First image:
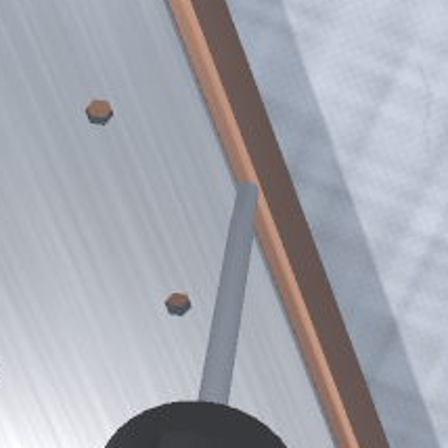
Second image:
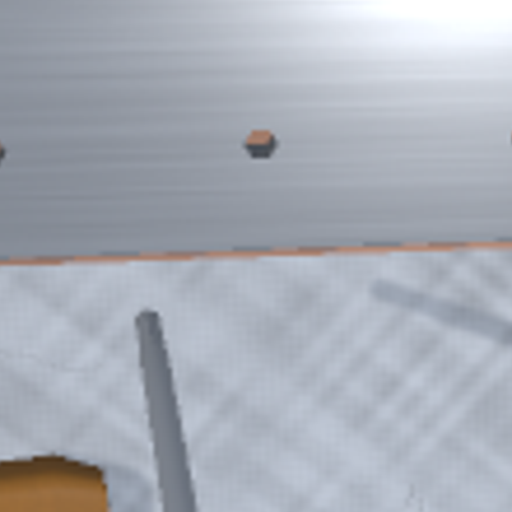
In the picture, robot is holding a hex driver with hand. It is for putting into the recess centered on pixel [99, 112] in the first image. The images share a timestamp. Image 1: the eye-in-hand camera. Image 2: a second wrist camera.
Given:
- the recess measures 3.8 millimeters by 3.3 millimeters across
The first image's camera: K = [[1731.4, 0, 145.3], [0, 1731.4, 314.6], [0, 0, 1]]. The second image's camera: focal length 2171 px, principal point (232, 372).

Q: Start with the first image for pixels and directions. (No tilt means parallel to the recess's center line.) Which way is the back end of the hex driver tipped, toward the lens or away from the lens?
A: Away from the lens
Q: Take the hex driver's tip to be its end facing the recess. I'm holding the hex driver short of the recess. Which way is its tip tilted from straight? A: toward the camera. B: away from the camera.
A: A
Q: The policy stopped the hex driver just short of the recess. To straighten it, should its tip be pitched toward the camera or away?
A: Its tip should be pitched away from the camera.
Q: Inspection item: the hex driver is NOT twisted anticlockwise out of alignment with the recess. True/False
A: True
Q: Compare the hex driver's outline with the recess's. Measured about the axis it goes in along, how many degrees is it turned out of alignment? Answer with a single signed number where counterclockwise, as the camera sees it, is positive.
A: -22 degrees
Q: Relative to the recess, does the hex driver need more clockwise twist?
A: No.
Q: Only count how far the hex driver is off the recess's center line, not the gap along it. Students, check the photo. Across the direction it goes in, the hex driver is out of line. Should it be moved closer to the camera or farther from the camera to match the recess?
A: Closer
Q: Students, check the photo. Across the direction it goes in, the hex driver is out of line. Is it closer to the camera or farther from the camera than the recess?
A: Farther
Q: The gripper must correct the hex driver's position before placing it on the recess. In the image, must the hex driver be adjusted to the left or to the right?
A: To the left
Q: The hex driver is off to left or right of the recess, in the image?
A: Right
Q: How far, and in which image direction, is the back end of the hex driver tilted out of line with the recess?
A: 8° to the left
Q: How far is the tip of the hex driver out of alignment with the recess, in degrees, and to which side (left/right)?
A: 8 degrees, right
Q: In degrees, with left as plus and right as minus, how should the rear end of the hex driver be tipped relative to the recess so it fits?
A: -8°
